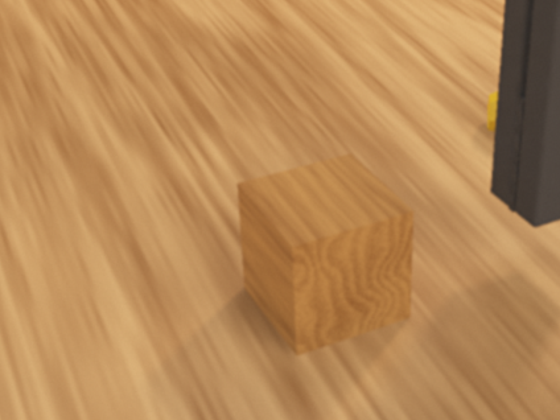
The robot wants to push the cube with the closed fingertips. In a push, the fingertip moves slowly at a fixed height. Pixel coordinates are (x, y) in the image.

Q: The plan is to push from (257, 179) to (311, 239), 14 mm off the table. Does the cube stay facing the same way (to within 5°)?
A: Yes.
